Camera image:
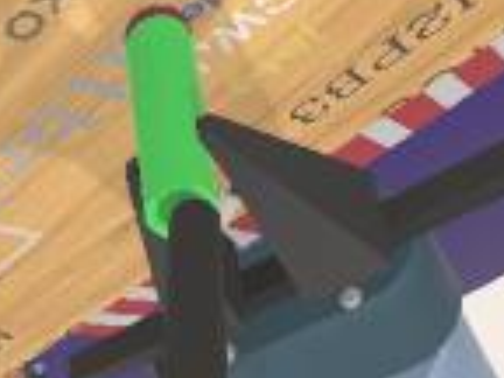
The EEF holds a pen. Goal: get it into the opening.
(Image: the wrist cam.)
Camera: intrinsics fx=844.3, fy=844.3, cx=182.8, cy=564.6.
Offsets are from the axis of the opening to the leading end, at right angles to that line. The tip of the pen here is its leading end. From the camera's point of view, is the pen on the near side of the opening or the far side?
The near side.

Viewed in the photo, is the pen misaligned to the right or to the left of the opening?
Right

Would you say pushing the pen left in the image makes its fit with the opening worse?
No

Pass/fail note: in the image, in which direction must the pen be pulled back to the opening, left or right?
Left

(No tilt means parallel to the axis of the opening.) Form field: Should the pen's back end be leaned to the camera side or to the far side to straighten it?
The back end should be leaned 23° to the far side.

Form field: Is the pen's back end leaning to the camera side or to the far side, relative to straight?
The back end leans 23° to the camera side.

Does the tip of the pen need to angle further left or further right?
Further left

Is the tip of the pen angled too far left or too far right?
Too far right
